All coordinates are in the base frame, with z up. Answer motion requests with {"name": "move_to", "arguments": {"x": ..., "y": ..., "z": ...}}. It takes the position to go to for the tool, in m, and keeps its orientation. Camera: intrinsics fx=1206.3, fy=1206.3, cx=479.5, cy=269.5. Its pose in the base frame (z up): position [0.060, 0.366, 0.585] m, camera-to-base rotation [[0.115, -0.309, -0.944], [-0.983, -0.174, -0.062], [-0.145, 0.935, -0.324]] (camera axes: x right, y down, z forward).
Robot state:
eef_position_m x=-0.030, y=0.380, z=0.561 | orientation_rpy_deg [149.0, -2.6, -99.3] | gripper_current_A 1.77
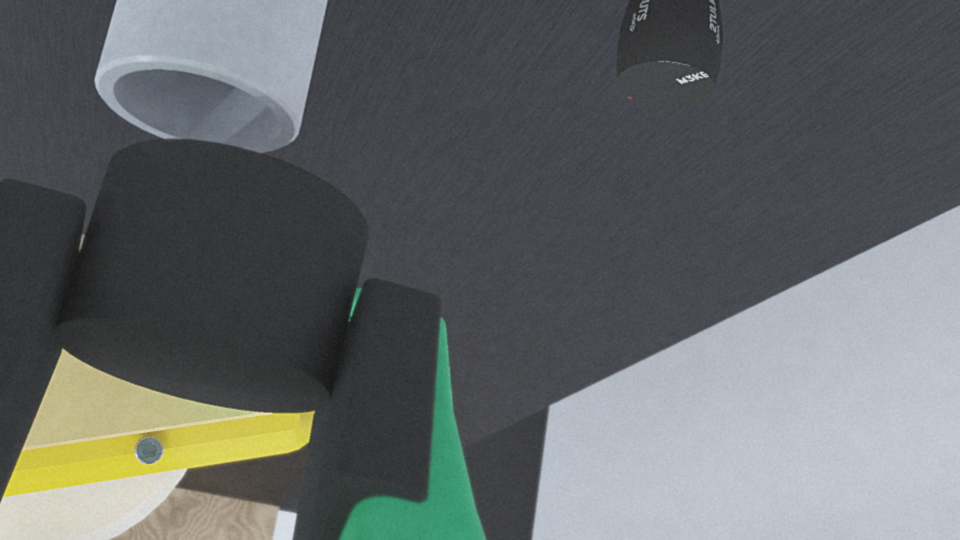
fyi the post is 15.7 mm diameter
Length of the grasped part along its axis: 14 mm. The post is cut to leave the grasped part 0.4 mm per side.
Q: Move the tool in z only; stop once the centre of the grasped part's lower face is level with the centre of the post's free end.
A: {"name": "move_to", "arguments": {"x": -0.030, "y": 0.380, "z": 0.555}}
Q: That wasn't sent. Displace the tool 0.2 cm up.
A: {"name": "move_to", "arguments": {"x": -0.030, "y": 0.380, "z": 0.563}}
